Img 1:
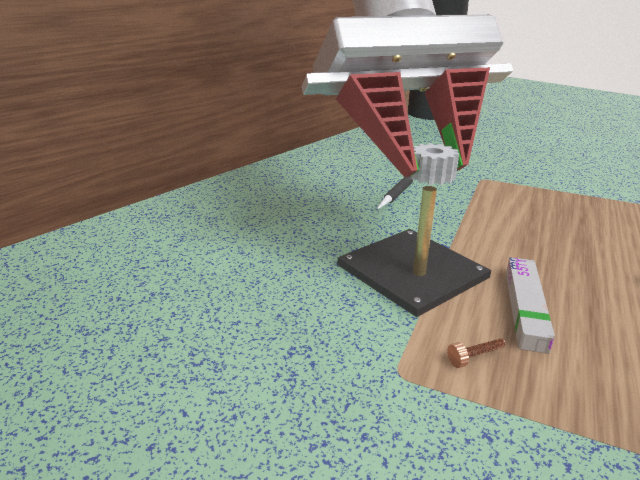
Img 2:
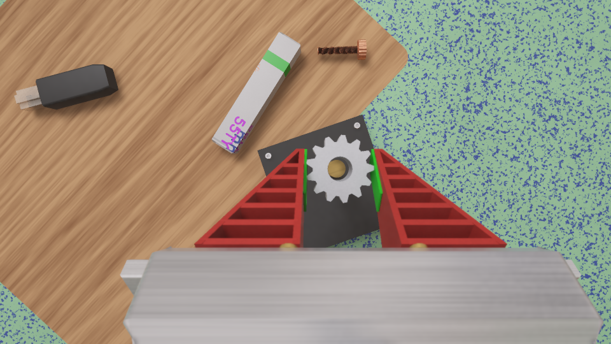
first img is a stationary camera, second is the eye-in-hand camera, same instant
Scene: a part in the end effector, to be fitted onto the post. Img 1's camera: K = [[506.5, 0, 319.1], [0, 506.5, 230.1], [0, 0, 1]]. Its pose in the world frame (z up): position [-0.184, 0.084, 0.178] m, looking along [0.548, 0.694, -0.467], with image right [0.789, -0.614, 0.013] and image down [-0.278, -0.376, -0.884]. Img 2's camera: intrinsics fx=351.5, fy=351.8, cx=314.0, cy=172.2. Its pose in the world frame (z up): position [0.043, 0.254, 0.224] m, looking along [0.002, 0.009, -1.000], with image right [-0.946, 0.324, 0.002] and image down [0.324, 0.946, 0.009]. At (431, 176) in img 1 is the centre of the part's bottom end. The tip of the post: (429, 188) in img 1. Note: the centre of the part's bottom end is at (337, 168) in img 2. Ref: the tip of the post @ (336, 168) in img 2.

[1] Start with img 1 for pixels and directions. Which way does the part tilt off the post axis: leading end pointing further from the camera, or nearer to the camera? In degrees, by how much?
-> 0 degrees
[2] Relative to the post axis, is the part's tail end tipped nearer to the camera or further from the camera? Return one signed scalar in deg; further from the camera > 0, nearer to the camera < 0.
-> 0
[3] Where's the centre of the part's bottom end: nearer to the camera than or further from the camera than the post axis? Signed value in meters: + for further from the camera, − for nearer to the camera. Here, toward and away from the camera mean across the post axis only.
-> 0.000
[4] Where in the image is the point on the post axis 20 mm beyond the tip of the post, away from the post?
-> (433, 155)
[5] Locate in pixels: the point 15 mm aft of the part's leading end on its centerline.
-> (434, 150)
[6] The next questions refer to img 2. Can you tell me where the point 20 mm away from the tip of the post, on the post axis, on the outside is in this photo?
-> (339, 168)
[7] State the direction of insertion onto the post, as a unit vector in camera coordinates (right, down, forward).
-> [0.00, -0.01, 1.00]
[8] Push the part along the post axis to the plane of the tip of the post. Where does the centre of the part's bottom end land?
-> (336, 168)
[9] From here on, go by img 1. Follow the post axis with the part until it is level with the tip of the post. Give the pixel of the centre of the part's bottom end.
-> (429, 188)
